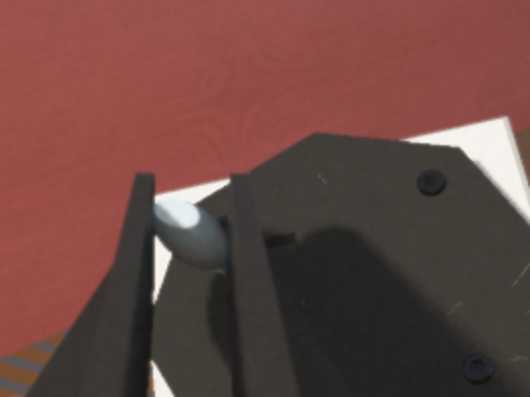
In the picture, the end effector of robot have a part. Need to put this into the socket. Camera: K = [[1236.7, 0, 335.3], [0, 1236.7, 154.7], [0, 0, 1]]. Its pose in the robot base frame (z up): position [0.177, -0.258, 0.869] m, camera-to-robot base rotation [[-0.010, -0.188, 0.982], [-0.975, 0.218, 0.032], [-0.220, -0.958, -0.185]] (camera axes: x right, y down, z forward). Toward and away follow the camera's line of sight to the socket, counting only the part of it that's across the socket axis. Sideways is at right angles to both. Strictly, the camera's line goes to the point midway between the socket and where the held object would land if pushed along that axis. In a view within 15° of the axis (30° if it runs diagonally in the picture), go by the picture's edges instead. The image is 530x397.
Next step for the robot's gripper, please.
Swing the part's tail end 19° further from the camera, pivoting on its leading end. Twist it 31° anticlockwise, as seen from its tail end. Shift the part 10 mm to the right and 6 mm further from the camera. Then guide it straight in.
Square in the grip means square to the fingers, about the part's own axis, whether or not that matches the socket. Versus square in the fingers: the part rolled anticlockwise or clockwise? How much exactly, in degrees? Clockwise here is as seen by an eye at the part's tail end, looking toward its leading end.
21° clockwise
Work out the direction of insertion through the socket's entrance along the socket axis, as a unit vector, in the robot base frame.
[0.68, 0.00, -0.73]
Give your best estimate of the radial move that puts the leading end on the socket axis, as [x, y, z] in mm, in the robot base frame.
[5.6, -8.3, 5.2]
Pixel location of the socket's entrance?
(277, 241)
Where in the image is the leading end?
(210, 265)
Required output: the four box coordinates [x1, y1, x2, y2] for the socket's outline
[258, 231, 296, 250]
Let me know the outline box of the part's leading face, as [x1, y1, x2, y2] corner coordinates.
[195, 256, 225, 274]
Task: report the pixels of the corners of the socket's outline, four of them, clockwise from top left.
(258, 239), (294, 231), (296, 242), (259, 250)
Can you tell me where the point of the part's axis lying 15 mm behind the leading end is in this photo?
(193, 239)
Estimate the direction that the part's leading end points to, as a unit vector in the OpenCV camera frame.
[0.04, 0.30, 0.95]
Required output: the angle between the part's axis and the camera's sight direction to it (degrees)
15
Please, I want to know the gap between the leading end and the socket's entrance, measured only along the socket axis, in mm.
10
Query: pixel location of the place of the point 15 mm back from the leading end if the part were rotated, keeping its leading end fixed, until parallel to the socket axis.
(182, 205)
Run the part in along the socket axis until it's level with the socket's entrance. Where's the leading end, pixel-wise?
(226, 299)
